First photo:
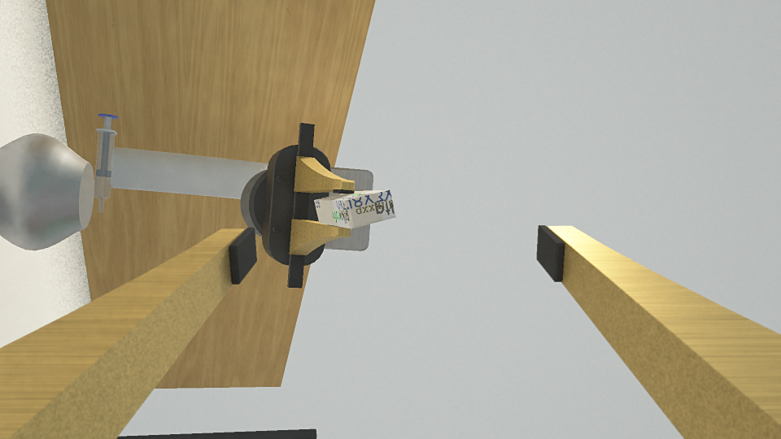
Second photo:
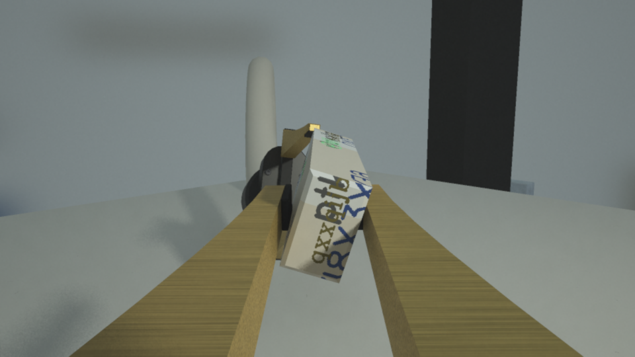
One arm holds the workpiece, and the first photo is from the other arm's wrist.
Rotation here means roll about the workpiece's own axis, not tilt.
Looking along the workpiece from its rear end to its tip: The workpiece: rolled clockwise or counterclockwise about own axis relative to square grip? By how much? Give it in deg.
18° clockwise
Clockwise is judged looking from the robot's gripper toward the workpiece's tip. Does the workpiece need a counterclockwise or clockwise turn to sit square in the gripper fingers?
Counterclockwise
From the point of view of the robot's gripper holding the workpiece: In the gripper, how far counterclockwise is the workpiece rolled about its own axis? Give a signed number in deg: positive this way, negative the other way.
-18
